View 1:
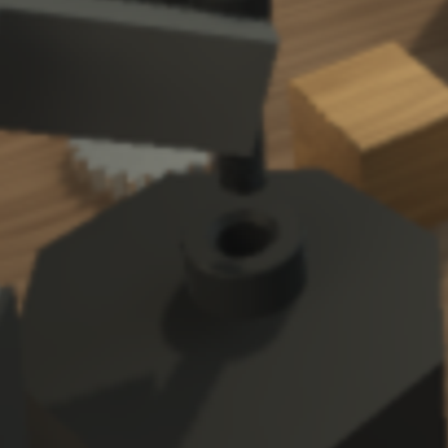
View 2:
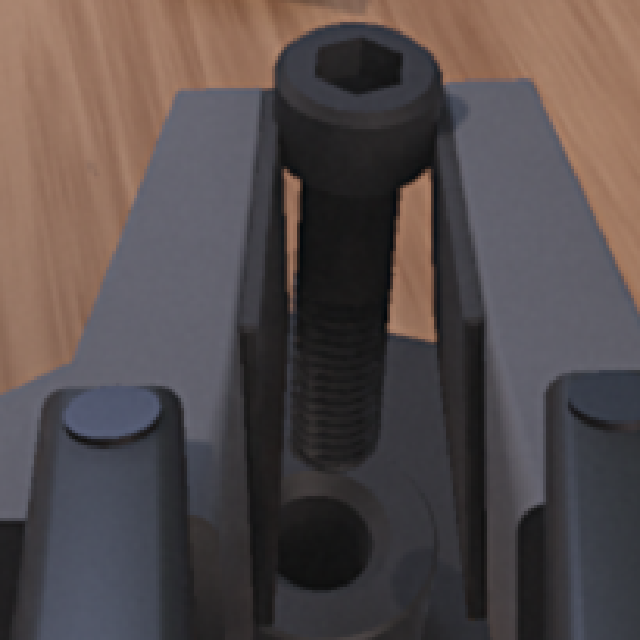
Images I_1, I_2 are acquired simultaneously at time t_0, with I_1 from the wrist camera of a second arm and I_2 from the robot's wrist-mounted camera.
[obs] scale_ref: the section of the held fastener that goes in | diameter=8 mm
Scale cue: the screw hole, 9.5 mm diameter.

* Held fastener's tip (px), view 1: [243, 182]
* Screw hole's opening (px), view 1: [242, 233]
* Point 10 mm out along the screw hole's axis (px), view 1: [236, 187]
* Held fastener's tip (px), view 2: [331, 437]
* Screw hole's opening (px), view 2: [320, 531]
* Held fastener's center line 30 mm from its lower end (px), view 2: [352, 158]
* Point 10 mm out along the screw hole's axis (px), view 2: [330, 456]
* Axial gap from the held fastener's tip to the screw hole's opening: 10.8 mm
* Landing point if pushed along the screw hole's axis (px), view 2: [320, 518]
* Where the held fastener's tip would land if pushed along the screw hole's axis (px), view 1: [249, 232]

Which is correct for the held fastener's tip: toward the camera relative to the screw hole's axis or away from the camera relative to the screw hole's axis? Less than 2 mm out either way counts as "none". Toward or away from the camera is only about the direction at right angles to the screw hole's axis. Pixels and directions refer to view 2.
none

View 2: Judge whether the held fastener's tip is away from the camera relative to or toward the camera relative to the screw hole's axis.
Away

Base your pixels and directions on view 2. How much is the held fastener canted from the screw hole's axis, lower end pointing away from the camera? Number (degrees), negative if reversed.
-2

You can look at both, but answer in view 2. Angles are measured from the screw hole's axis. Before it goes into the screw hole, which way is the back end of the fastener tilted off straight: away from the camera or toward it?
The back end is tilted 2° away from the camera.

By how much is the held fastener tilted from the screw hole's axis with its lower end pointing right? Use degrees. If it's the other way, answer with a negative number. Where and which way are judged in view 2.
3
